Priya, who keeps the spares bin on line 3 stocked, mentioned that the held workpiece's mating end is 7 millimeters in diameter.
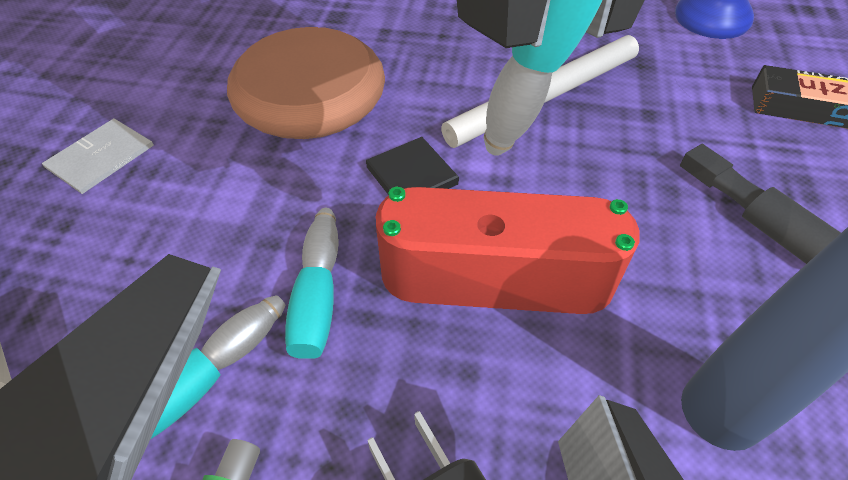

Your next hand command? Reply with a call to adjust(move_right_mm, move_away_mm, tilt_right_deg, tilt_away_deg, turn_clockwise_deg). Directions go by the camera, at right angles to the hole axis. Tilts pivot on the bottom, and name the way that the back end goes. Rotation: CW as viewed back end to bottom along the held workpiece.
adjust(1.7, 3.1, -13, 1, 0)
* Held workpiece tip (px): (494, 148)
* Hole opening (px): (491, 225)
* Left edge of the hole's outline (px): (477, 223)
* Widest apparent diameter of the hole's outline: 28 px
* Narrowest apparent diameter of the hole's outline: 21 px
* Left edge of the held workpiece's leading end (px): (485, 146)
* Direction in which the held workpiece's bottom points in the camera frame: [-0.21, 0.57, 0.80]
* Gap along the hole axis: 31.2 mm
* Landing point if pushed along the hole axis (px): (483, 232)
